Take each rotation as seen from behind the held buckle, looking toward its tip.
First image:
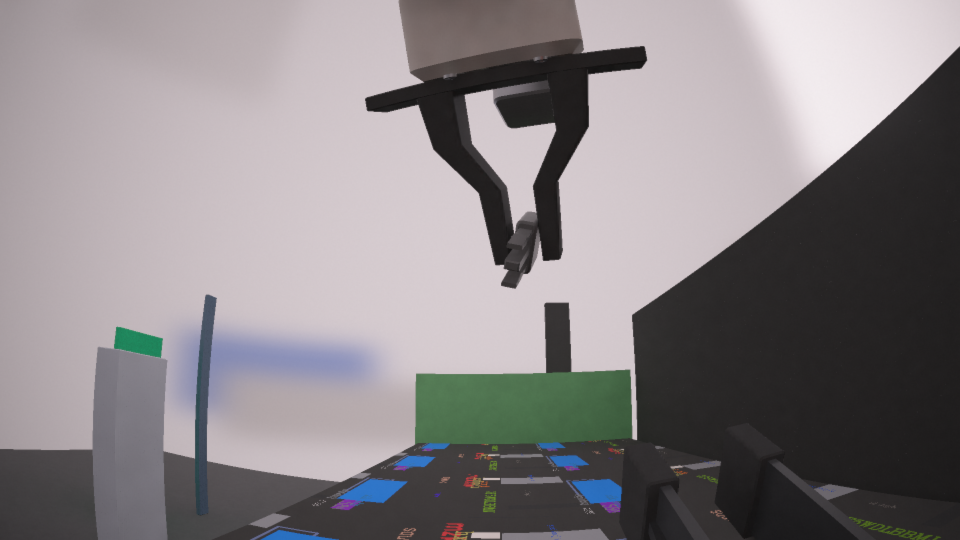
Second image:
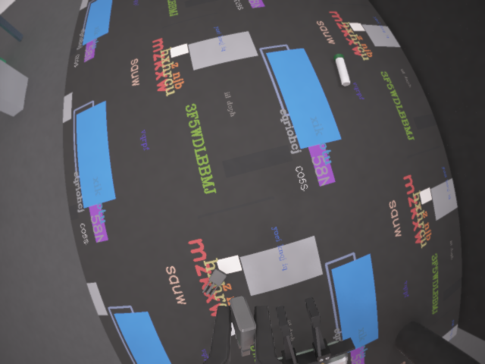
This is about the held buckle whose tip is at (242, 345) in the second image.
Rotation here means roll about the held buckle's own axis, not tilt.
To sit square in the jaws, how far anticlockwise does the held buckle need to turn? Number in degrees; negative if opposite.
-17

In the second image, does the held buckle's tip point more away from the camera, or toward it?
Away

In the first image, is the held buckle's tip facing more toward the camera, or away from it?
Toward

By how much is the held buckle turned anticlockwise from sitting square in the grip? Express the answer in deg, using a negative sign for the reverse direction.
17
